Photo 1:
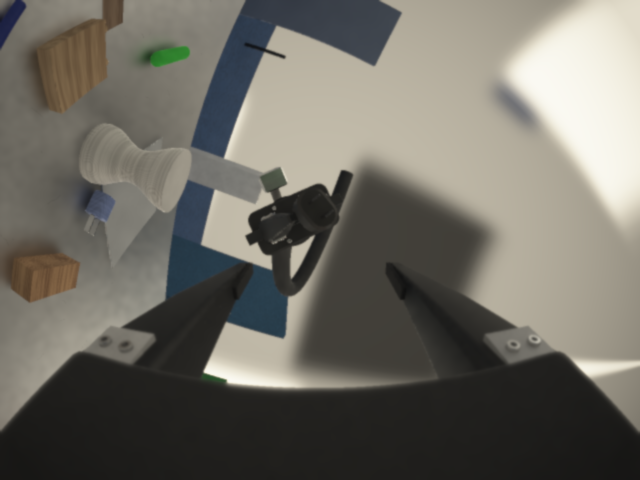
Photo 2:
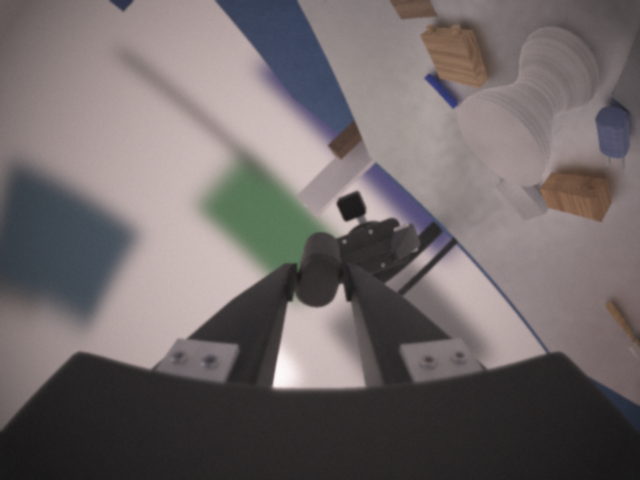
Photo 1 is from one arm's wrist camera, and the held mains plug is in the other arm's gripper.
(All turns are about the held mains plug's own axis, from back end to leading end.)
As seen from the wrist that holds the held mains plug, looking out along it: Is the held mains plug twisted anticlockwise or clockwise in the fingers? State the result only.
Clockwise
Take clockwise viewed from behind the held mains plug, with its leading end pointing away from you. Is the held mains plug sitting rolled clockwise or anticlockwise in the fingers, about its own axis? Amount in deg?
Clockwise, 15°
